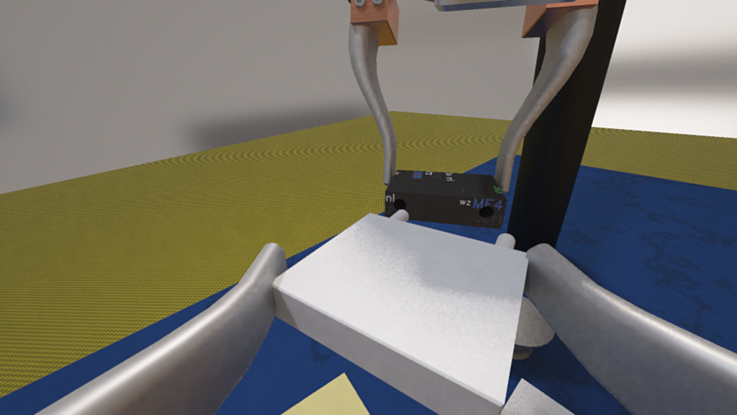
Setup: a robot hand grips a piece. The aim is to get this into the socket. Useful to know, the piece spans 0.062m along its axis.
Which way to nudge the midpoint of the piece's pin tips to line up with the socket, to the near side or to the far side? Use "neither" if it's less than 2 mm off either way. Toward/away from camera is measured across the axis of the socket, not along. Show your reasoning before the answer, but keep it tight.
Leading end at (450, 226), socket at (441, 209)
Gap along the axis ≈ 23.0 mm
Pushed straight in, it lands at (448, 203)
Its miss has a component of 5.1 px to the near side
Scale that way ≈ 2.04 px/mm
Offset = 5.1 / 2.04 = 2.5 mm
Answer: far side

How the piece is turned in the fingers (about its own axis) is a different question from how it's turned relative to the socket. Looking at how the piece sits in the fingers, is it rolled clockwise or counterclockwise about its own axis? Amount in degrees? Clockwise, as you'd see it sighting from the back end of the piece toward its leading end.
counterclockwise, 1 degree

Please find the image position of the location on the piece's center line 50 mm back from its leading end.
(386, 311)

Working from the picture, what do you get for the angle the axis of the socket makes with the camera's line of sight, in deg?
23 degrees

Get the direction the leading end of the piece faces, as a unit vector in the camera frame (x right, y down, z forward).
[0.55, -0.36, 0.76]

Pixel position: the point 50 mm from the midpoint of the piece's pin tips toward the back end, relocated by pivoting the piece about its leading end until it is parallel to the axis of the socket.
(456, 329)

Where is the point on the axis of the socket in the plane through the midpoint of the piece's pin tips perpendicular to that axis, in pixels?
(441, 232)
